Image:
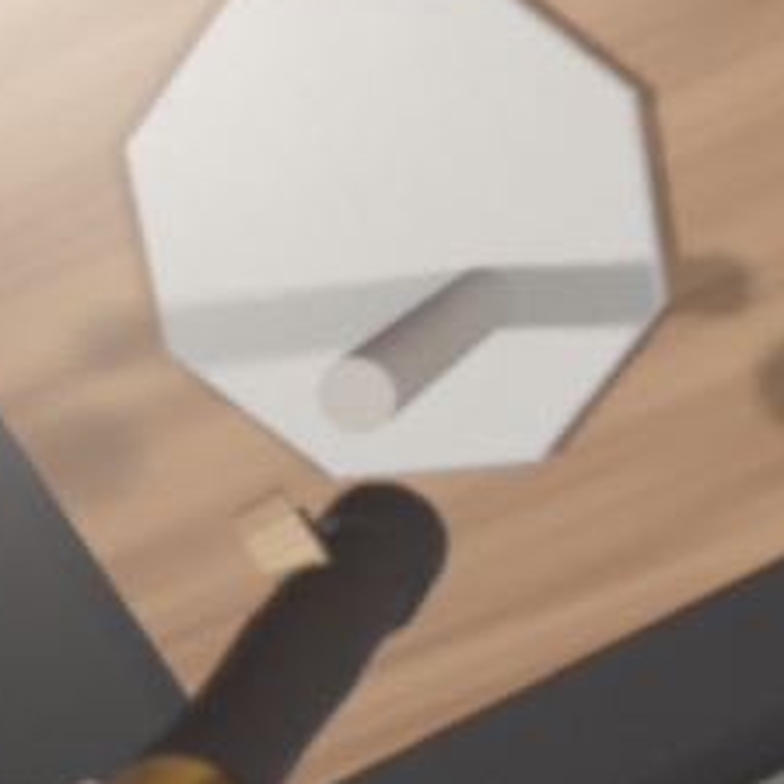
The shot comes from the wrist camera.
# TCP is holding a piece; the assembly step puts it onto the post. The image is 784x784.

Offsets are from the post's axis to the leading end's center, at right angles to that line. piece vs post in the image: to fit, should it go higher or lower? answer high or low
high
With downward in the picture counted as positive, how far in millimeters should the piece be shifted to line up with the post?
-11 mm
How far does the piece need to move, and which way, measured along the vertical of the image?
11 mm toward the top
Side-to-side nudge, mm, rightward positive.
-4 mm
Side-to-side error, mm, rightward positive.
4 mm
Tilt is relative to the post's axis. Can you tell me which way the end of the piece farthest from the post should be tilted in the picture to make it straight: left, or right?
Left
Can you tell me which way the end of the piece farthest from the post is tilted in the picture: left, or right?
Right
